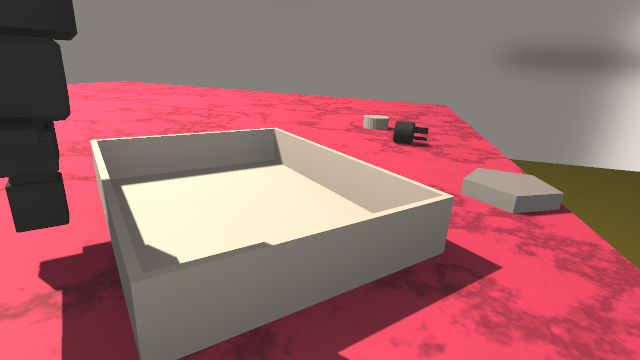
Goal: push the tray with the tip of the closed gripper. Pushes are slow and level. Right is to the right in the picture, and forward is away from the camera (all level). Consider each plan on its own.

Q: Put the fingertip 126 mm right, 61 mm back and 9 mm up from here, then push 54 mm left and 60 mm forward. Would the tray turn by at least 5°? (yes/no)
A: yes

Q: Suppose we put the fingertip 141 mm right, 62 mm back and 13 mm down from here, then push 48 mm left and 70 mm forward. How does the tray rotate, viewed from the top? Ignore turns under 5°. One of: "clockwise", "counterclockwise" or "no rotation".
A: clockwise

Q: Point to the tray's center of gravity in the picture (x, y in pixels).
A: (243, 199)

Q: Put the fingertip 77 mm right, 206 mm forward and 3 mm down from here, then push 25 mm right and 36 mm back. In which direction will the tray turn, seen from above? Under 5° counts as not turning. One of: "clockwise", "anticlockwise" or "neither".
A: clockwise

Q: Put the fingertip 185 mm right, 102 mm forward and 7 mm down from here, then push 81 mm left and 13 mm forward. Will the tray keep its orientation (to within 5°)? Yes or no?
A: No

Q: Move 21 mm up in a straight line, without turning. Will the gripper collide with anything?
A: No.

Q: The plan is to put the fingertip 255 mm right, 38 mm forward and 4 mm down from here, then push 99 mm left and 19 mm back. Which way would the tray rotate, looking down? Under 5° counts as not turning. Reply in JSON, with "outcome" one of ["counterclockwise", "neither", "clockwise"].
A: {"outcome": "clockwise"}

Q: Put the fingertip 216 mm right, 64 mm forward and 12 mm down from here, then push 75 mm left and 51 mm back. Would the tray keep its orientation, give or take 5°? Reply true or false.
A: false

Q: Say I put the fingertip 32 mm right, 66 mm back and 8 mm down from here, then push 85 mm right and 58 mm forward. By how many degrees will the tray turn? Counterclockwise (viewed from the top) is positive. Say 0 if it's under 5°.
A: 24

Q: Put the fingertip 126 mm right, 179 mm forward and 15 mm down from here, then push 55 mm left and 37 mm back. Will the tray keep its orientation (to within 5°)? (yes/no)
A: no
